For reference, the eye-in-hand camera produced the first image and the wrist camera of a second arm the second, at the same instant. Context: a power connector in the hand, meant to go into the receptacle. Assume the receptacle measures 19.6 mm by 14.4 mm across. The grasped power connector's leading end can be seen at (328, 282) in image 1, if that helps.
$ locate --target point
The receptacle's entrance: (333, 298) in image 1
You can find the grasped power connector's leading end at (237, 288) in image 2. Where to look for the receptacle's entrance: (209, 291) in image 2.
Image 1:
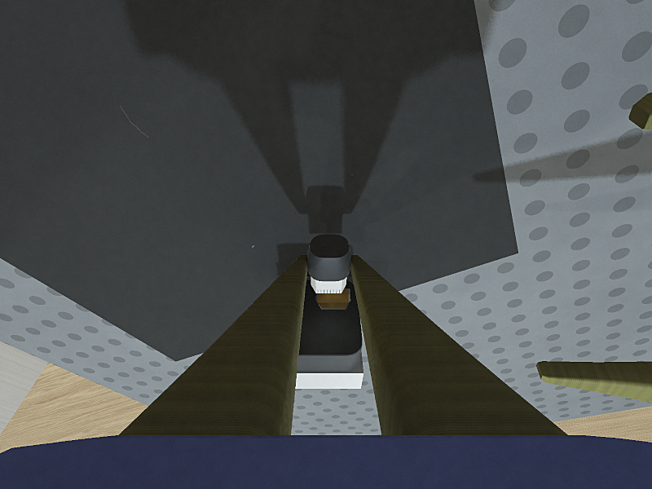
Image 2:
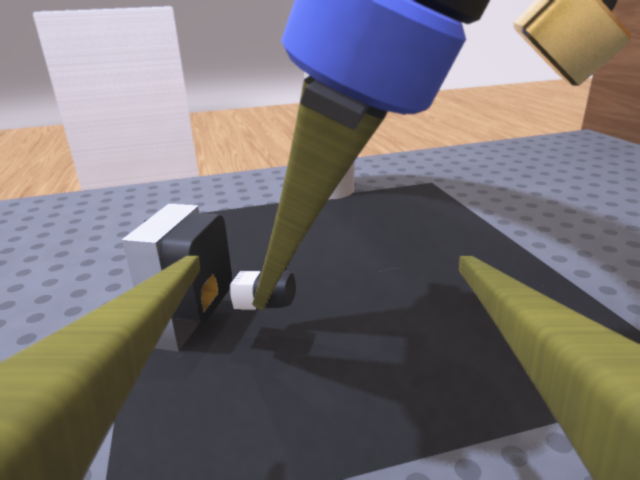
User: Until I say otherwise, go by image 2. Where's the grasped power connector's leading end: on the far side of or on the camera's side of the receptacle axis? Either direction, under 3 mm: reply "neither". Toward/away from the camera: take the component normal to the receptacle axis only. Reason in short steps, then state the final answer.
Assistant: Image 2: tip at (237, 288), receptacle at (209, 291)
Image 1: tip at (328, 282), receptacle at (333, 298)
Let g be the gap along the axis, d the offset away from image 2's camera, and s the offset downward in image 2
s ≈ -3.2 mm
In image 2 it looks 15.1 mm out along the axis: 0.91 g + 0.42 d = 15.1
In image 1 it looks -2.9 mm across the axis (right is positive): -0.85 d + 0.53 s = -2.9
Solving: g = 15.9 mm, d = 1.4 mm
=> neither
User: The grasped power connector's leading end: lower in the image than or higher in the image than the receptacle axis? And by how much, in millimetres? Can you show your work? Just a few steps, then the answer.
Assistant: Tip at (237, 288), receptacle at (209, 291)
Gap along the axis ≈ 16.0 mm
Pushed straight in, it lands at (211, 285)
Its miss has a component of 5.7 px up in the image
Scale that way ≈ 1.78 px/mm
Offset = 5.7 / 1.78 = 3.2 mm
=> higher, 3.2 mm
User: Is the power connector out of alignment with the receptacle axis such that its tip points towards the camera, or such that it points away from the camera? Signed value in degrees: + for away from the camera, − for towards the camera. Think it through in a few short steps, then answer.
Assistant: If it were straight, the power connector would be seen about 68° from end-on
It's seen about 65° from end-on
Its back end leans 68 - 65 = 3° towards the camera, so its tip points away from the camera
=> 3
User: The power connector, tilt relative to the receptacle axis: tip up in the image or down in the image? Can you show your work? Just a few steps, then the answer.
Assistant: Tip at (237, 288)
30 mm back along its center line: (288, 289)
If it were straight, that would be at (288, 293)
The difference has a component of 4.7 px up in the image
At about 1.85 px/mm, that's 4.7 / 1.85 = 2.5 mm
Its back end leans asin(2.5 / 30) = 5° that way, so its tip points down in the image
=> down
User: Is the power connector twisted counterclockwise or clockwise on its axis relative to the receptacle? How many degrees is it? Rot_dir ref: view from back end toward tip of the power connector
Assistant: 0°
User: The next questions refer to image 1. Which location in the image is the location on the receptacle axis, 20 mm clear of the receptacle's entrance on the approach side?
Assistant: (334, 275)
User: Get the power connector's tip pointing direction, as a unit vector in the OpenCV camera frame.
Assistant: [0.00, 0.67, 0.75]
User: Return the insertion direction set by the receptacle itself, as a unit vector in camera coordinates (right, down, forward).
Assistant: [0.00, 0.74, 0.67]
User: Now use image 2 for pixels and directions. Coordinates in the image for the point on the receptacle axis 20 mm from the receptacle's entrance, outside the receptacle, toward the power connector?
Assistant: (242, 294)
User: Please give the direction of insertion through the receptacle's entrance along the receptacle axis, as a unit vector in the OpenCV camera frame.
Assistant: [-0.97, -0.07, 0.22]
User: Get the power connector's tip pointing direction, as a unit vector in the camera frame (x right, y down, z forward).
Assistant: [-0.96, 0.02, 0.26]
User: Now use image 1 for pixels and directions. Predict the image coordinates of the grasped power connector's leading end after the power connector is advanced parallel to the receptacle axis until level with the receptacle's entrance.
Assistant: (328, 300)
